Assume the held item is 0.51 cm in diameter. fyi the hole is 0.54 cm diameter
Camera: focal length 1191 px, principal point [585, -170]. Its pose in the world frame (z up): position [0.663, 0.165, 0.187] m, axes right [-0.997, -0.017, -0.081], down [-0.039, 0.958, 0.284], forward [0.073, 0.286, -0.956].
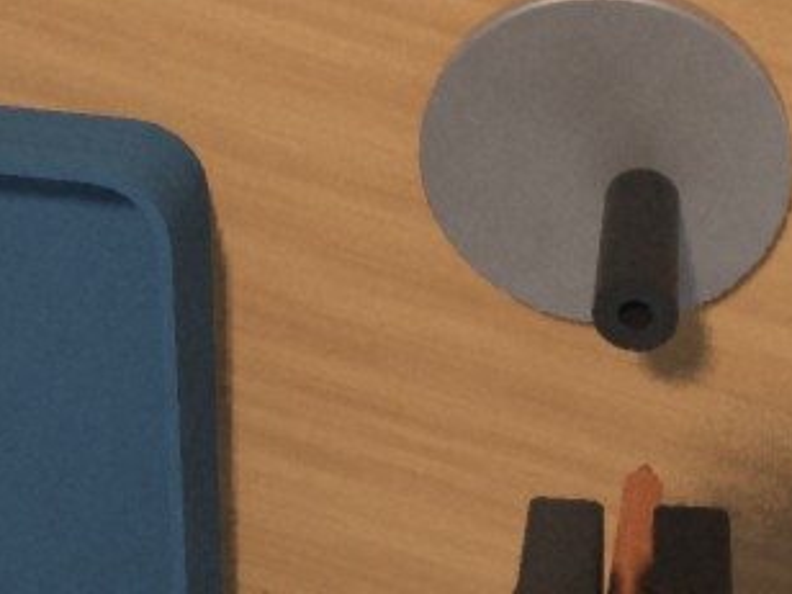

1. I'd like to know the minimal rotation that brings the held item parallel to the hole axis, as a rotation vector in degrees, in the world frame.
[0, -4, 0]
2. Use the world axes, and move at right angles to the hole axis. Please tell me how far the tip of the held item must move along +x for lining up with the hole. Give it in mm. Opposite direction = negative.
3
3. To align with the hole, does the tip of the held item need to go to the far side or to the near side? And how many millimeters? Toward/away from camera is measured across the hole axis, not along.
2 mm to the near side
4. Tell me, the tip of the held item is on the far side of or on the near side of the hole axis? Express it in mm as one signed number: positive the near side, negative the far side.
-2
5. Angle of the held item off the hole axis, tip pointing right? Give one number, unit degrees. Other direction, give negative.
4
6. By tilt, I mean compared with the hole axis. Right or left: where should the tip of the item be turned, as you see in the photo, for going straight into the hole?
left
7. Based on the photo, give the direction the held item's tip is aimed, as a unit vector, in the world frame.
[-0.07, 0.00, -1.00]
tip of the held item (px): [645, 467]
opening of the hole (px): [635, 315]
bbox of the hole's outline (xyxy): [617, 300, 652, 330]
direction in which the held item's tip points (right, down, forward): [0.15, -0.28, 0.95]
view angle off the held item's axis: 45°
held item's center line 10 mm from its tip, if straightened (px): [643, 532]
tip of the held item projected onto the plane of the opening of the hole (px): [651, 327]
